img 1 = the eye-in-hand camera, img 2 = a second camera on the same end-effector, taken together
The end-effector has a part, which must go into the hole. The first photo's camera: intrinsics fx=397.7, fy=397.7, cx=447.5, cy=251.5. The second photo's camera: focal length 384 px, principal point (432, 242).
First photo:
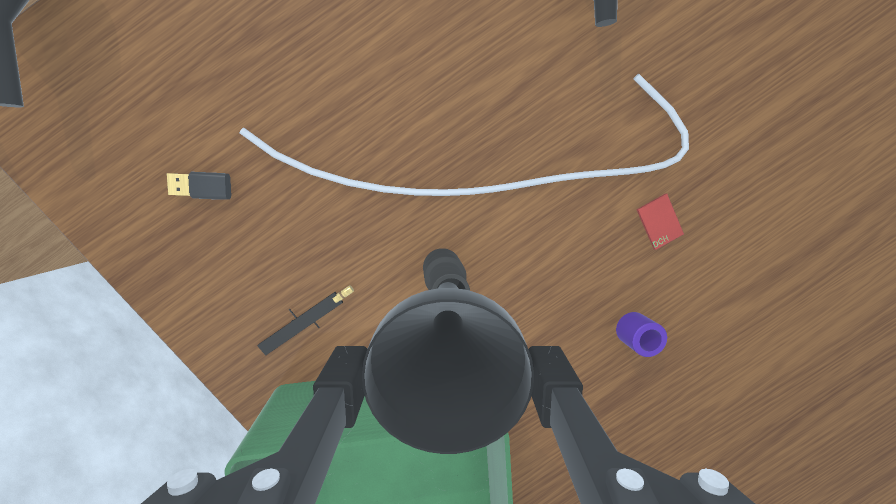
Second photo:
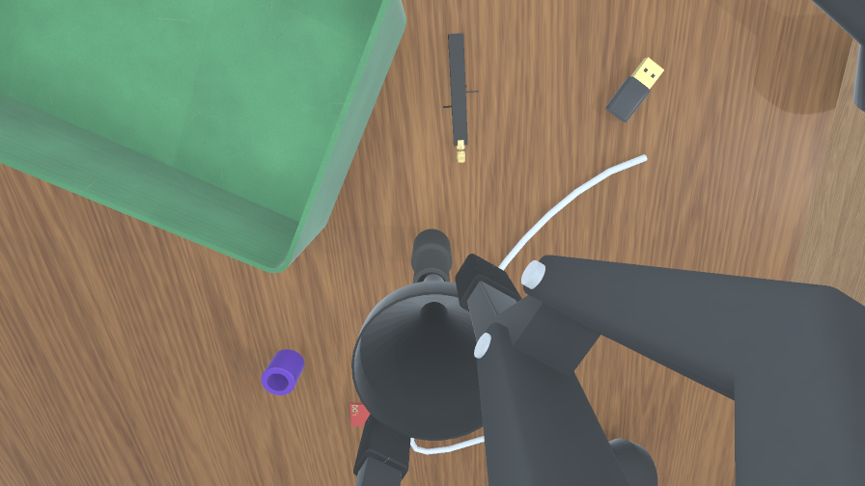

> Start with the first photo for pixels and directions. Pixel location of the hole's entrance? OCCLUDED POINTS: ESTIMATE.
(451, 292)
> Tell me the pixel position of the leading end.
(448, 292)
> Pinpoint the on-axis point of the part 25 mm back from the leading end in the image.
(448, 311)
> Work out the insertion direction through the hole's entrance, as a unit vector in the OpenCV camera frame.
[-0.09, -0.18, 0.98]
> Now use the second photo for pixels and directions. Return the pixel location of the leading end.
(433, 284)
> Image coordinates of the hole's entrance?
(431, 285)
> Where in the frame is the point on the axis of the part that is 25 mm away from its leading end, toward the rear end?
(433, 303)
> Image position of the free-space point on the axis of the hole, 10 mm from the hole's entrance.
(431, 294)
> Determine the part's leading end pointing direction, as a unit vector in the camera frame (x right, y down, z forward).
[0.00, -0.23, 0.97]
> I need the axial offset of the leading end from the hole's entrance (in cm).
0.07
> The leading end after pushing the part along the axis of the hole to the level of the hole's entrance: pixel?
(433, 283)
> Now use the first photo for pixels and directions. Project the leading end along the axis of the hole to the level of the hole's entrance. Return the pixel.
(447, 292)
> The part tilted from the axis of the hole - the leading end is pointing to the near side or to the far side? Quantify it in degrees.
1 deg to the near side
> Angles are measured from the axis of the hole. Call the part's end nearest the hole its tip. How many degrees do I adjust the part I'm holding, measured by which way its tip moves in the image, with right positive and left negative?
-6°
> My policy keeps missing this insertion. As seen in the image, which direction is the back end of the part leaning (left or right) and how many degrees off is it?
Left, 6 degrees
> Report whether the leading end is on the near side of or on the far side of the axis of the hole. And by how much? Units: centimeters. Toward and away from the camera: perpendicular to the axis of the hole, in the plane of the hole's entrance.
0.09 cm to the near side
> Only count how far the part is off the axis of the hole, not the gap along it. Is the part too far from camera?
No
